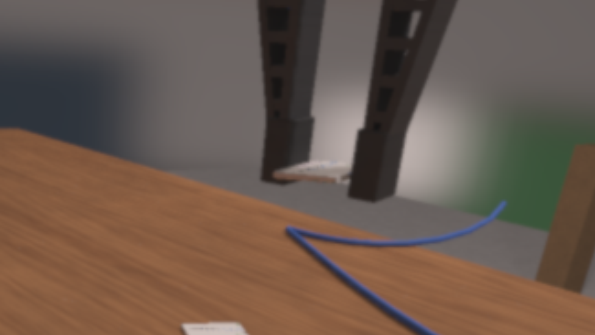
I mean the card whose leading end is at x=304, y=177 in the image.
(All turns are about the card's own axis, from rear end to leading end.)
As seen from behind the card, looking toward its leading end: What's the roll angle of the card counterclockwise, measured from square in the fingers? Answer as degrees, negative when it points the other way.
-4
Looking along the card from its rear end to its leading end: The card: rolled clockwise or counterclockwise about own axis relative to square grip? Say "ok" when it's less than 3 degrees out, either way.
clockwise
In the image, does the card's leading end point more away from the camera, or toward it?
toward
